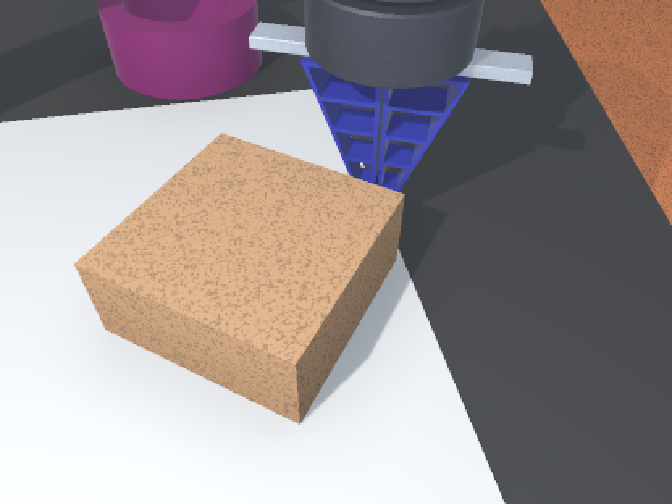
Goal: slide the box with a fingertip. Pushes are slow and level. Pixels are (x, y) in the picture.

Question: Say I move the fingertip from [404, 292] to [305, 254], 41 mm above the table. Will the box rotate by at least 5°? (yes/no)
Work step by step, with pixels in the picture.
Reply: In the picture, it goes mostly left.
The center of mass is at [256, 261]. Projected to the push's height, it's at [252, 233].
The push's line passes through the center of mass.
Pushing left, through the center of mass, slides it with almost no turn.
Answer: no
